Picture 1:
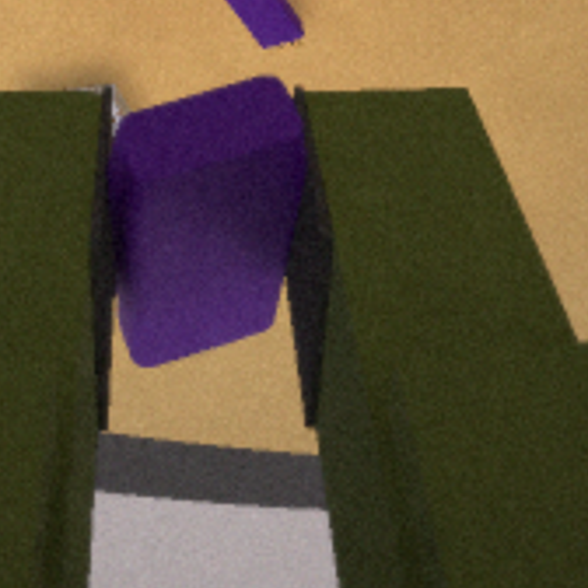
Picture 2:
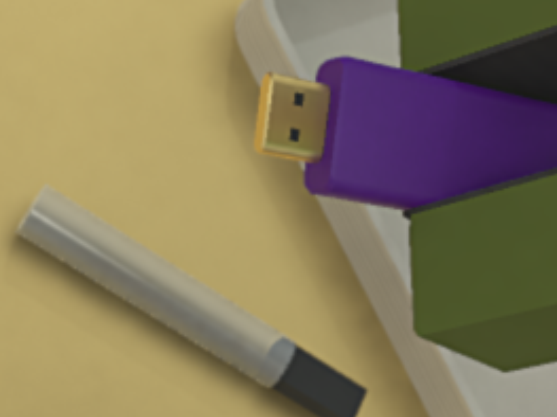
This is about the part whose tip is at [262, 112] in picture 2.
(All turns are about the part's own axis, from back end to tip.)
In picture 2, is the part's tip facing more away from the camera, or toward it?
toward
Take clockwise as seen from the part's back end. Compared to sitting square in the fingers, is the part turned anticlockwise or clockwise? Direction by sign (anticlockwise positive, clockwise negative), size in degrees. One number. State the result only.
19
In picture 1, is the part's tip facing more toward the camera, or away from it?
away
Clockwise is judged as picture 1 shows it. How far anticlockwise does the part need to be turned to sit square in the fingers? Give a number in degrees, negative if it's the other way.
-19
